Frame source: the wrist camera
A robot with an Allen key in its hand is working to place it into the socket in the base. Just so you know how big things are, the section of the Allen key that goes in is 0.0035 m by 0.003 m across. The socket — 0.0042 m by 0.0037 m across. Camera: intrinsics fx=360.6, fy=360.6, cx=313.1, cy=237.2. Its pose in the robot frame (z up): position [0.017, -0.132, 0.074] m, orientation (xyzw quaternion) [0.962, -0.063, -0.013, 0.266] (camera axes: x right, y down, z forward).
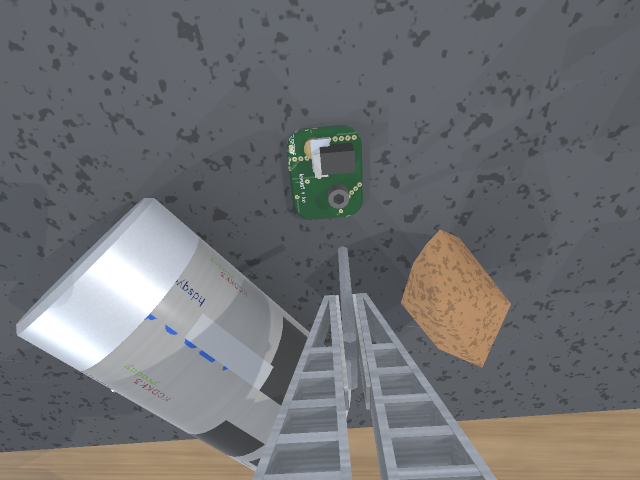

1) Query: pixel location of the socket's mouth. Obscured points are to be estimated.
(338, 199)
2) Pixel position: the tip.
(342, 250)
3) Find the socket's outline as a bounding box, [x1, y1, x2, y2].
[333, 193, 344, 204]
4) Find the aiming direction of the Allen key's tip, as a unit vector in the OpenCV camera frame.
[0.03, -0.49, 0.87]
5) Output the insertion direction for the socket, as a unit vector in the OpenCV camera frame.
[-0.01, -0.51, 0.86]
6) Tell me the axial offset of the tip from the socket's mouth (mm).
15 mm
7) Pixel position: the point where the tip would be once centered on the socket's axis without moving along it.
(342, 219)
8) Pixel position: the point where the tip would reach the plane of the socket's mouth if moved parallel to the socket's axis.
(339, 227)
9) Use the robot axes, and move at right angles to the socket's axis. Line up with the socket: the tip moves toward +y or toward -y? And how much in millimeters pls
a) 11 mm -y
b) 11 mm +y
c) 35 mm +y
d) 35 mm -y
b
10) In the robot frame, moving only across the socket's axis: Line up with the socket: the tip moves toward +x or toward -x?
+x
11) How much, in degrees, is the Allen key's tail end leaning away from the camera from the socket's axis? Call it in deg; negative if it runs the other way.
-2
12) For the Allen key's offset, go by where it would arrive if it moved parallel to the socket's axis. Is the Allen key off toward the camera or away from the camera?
away from the camera
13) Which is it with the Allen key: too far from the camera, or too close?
Too far from the camera, 11 mm.
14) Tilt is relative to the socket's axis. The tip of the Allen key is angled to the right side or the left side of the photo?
It is angled to the right side.
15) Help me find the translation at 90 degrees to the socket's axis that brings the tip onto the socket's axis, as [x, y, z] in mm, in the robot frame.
[0.8, 11.3, 0.0]
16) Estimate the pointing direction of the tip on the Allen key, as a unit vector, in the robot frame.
[0.04, -0.03, -1.00]
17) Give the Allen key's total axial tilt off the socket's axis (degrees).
3 deg
